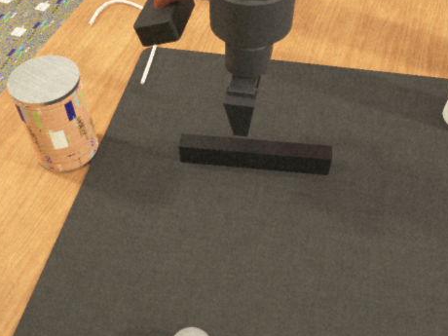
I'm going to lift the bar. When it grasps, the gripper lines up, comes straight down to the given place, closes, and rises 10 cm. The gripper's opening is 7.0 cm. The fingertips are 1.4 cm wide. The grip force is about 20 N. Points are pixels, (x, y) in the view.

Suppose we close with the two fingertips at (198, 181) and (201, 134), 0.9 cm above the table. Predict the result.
It's held firmly, and lifts cleanly.
